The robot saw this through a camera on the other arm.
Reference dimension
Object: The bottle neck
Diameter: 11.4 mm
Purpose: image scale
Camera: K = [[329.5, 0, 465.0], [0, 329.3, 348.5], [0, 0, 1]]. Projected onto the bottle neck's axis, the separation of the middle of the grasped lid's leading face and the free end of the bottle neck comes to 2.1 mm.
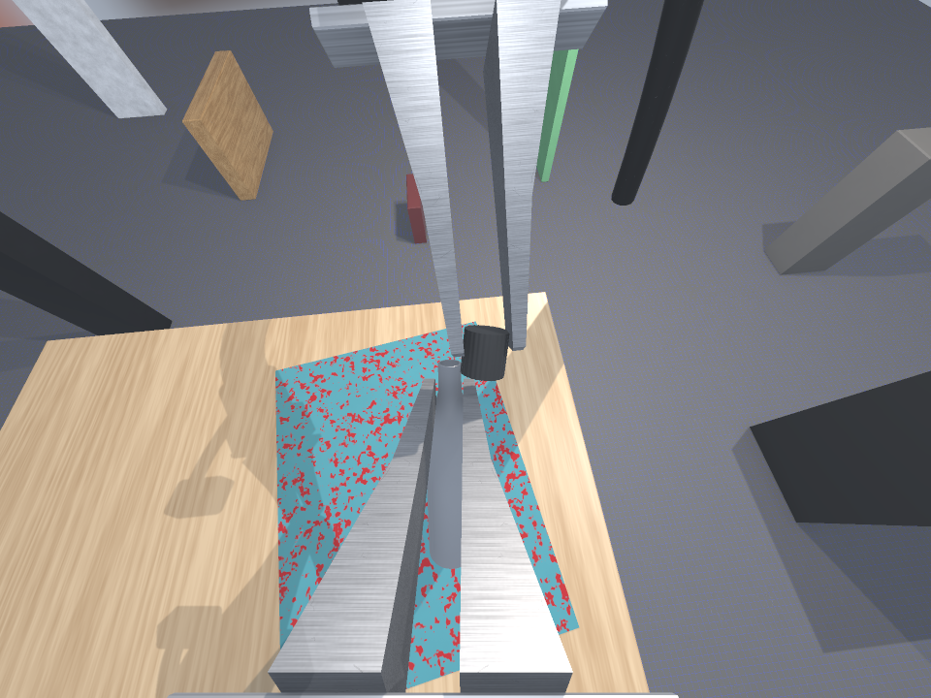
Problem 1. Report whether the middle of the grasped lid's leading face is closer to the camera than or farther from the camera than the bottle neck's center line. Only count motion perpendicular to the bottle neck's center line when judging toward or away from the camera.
closer

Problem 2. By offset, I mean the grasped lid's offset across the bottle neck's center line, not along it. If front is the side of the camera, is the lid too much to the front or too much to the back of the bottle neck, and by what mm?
Too much to the front, 21 mm.

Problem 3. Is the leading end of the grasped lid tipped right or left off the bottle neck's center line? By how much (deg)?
left, 5.6°

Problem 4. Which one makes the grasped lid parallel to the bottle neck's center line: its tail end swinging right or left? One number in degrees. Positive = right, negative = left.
-5.6

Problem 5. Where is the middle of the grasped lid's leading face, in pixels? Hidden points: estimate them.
(482, 373)

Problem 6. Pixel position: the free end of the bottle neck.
(449, 362)

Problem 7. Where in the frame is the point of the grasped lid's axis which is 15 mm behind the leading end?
(486, 339)

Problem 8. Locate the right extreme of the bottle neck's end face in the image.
(461, 362)

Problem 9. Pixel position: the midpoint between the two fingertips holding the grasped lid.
(486, 350)

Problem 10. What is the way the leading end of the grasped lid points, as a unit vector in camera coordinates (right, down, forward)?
[-0.10, 0.96, 0.25]

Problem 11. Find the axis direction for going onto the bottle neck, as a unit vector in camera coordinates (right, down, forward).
[0.00, 0.96, 0.27]

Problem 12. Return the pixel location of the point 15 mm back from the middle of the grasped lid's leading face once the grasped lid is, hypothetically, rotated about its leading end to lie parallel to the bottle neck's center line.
(482, 339)

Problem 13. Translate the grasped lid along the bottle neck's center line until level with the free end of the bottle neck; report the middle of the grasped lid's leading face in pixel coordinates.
(482, 377)
